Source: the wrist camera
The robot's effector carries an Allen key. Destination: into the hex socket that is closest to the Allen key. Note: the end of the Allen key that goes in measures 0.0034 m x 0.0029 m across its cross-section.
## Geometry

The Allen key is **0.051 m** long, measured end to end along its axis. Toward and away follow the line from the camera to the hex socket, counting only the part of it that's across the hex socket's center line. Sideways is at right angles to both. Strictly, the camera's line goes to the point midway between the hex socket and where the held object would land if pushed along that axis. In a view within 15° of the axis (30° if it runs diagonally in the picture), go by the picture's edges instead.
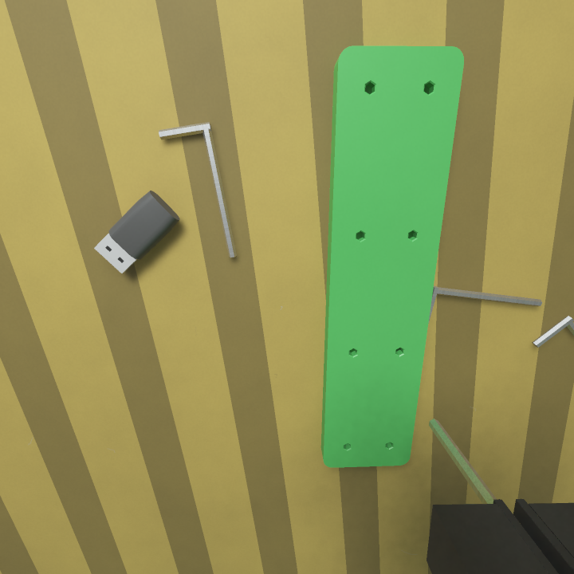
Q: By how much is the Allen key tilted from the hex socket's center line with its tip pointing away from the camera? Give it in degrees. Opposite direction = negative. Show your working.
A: If it were straight, the Allen key would be seen about 46° from end-on
It's seen about 41° from end-on
Its rear end leans 46 - 41 = 5° towards the camera, so its tip points away from the camera
Final answer: 5

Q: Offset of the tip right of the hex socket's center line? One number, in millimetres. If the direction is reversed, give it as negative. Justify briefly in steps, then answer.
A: Tip at (433, 422), hex socket at (400, 352)
Gap along the axis ≈ 41.5 mm
Pushed straight in, it lands at (390, 358)
Its miss has a component of 11.9 px left
Scale that way ≈ 2.28 px/mm
Offset = 11.9 / 2.28 = 5.2 mm
Final answer: -5.2

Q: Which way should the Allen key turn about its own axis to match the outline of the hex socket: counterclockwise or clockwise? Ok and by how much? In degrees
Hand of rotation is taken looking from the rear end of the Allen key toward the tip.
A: Unclear from this view: somewhere between 24° clockwise and 11° counterclockwise. A closer look or another angle would help.
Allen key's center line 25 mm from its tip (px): (477, 483)
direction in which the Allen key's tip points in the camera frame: [-0.01, -0.23, 0.97]
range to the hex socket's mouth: 15.8 cm
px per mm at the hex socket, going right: 2.3
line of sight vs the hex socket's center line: 35°
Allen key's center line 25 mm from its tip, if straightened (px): (478, 490)
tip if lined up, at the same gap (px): (446, 413)
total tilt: 5°
